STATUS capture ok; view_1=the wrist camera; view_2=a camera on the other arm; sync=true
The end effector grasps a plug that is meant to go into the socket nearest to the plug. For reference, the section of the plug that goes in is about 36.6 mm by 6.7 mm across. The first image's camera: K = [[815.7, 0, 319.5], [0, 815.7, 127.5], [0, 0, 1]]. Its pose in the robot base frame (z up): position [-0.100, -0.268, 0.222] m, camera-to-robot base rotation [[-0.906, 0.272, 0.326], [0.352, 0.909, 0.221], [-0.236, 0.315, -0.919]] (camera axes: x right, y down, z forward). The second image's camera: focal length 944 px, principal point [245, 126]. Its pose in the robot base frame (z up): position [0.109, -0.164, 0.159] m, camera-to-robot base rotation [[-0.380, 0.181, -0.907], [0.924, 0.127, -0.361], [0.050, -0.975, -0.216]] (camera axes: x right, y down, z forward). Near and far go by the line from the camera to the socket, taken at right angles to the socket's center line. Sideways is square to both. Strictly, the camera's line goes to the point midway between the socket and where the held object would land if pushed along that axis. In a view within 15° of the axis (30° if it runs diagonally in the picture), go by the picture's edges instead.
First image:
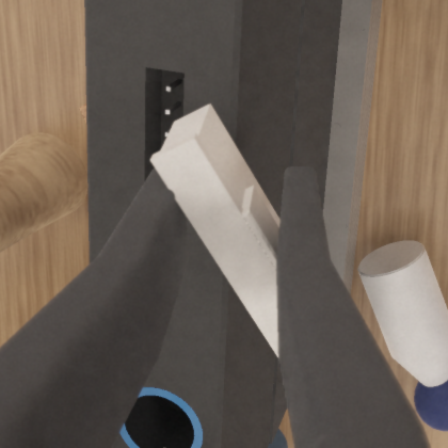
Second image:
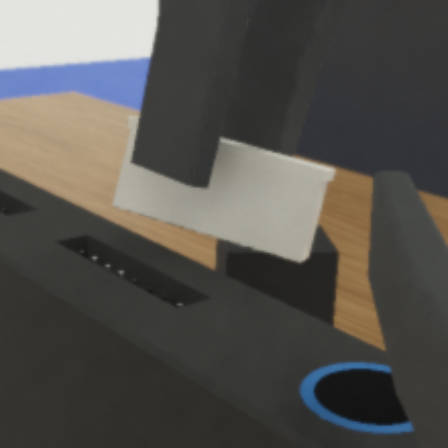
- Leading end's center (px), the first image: [248, 202]
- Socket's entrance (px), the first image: [163, 171]
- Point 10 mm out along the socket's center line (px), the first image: [138, 193]
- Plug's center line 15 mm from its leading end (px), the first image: [240, 247]
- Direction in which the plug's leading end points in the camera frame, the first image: [0.00, -0.36, 0.93]
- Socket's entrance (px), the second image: [128, 267]
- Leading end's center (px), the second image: [209, 232]
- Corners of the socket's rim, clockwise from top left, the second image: [55, 241], [87, 234], [211, 297], [177, 308]
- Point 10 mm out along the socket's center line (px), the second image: [129, 212]
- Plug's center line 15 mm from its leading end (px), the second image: [229, 153]
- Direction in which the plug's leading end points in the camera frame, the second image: [-0.24, 0.97, 0.07]
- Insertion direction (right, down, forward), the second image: [-0.05, 0.98, 0.22]
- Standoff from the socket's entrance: 3.6 mm
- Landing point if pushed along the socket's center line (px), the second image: [208, 251]
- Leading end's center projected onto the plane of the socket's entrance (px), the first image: [254, 194]
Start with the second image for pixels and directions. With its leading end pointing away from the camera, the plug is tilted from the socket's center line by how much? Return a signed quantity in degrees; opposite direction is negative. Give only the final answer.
-8
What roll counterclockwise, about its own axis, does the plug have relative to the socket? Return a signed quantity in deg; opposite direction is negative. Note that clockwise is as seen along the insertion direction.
32
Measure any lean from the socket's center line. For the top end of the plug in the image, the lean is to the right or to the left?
right
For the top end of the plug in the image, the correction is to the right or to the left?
left
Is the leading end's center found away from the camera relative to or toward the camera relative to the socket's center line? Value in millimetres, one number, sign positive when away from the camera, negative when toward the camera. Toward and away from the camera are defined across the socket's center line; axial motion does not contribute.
9.4
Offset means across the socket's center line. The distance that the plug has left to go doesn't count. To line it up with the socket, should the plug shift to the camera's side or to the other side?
the camera's side
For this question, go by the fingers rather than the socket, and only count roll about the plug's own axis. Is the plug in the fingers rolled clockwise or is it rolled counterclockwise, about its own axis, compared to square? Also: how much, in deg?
Counterclockwise, 27 deg
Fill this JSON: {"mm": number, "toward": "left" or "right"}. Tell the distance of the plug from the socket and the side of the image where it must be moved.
{"mm": 14.2, "toward": "left"}
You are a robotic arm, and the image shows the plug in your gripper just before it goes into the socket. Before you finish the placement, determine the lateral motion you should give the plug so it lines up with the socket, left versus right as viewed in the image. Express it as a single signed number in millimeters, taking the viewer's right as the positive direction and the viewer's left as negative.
-14.2 mm
